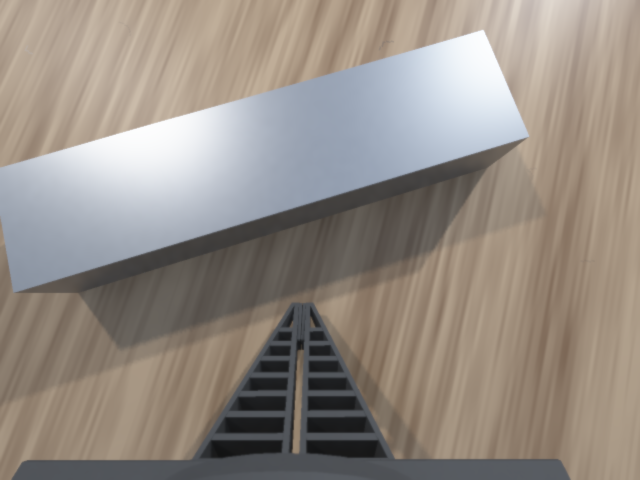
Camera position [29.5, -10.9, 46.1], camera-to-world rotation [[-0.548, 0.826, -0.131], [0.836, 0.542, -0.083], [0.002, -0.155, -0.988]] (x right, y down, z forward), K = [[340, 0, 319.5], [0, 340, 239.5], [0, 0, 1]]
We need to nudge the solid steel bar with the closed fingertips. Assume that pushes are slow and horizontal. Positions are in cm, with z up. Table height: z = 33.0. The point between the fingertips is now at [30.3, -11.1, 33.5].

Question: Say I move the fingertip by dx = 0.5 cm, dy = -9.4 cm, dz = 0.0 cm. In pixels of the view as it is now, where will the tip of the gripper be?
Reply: [93, 184]

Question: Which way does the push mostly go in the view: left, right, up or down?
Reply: left

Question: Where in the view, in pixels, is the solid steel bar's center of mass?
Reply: [269, 168]

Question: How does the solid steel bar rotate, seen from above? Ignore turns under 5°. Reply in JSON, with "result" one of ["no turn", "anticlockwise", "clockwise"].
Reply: {"result": "clockwise"}

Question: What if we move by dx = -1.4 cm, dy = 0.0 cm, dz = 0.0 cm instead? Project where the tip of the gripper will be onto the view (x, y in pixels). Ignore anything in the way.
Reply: [323, 276]

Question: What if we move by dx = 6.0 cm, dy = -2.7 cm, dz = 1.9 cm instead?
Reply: [110, 430]
